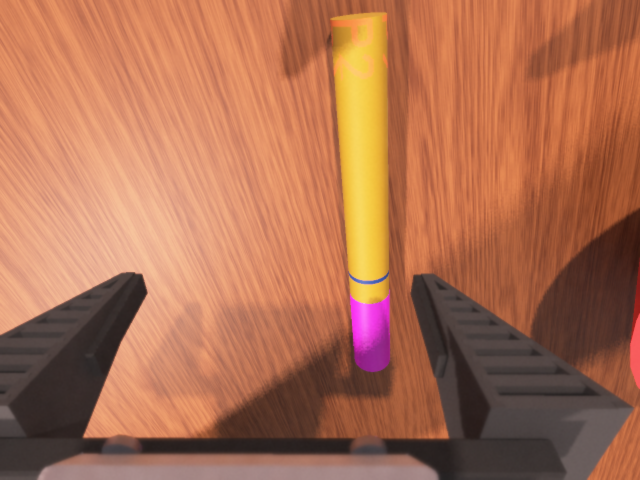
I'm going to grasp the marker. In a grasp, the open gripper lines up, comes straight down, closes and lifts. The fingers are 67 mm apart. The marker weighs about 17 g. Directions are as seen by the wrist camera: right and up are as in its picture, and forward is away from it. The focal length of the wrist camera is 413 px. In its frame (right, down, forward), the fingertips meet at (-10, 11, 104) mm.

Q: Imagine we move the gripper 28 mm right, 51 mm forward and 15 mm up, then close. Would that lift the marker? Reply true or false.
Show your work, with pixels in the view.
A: Open fingertips: (278, 227) and (457, 228)
Their height above the table: 7 mm
Way in: clear.
The fingers overlap it by 9 mm from their tips.
Width at the pads: 15 mm
Once gripped, the pads press on it about 5° from head-on.
Weight: about 17 g
Center of mass: (366, 229), 0 mm horizontally from the middle of where it's gripped
The pads can hold that.
Answer: true

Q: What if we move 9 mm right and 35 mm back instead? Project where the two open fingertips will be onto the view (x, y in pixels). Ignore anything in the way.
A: (112, 303) and (510, 305)

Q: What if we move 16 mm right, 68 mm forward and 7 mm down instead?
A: (253, 281) and (413, 282)

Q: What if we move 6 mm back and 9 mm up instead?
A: (135, 246) and (416, 247)
